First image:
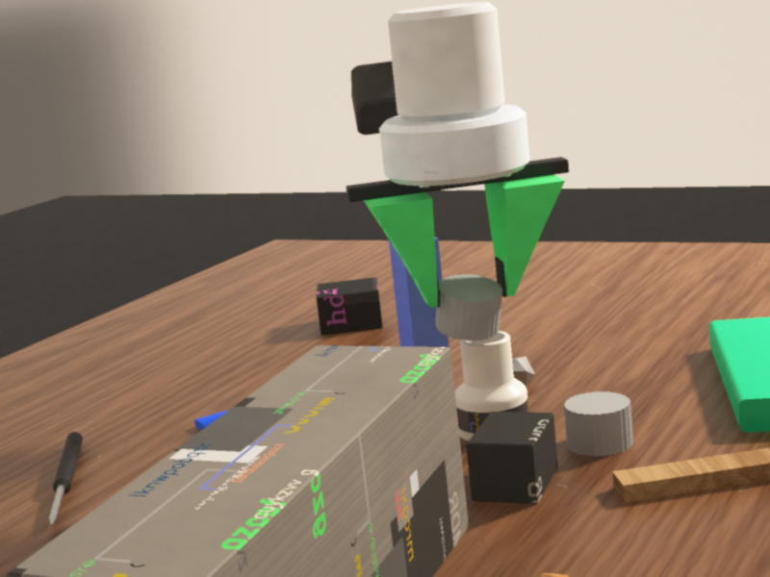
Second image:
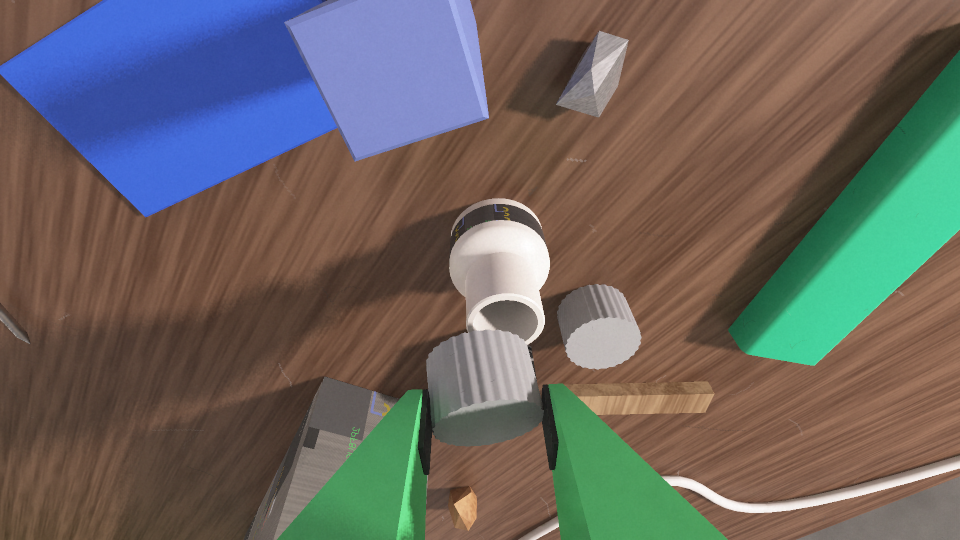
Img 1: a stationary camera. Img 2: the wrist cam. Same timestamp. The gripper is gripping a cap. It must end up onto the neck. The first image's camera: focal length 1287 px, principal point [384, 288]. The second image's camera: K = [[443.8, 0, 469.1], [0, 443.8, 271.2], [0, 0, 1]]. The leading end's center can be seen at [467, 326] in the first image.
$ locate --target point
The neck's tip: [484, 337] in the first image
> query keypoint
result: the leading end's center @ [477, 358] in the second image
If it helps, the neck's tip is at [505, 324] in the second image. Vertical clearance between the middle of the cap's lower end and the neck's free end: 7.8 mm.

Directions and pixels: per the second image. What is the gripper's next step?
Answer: Tilt the cap's back end 7° to the left and 12° toward the viewer, pivoting on its leading end. Move the cap 8.4 mm to the right and 4.4 mm toward the viewer. Then push it straight on.

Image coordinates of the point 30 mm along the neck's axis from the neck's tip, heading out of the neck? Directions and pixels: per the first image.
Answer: [478, 272]

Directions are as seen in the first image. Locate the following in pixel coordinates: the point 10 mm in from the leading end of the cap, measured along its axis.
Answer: [468, 305]

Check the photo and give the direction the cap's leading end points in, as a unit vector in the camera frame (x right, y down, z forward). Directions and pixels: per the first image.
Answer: [-0.05, 0.90, 0.43]

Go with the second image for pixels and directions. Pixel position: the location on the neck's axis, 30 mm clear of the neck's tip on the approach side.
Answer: [515, 417]

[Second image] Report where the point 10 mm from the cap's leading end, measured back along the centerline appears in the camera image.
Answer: [483, 392]

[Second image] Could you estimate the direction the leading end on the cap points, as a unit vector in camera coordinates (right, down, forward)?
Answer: [-0.14, -0.75, 0.64]

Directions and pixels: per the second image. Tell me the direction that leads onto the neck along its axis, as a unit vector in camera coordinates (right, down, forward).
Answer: [-0.01, -0.61, 0.79]

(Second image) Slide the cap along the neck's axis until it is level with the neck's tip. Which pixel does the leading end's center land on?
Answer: [476, 337]

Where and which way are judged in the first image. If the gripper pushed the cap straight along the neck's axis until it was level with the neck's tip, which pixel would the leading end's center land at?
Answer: [468, 343]
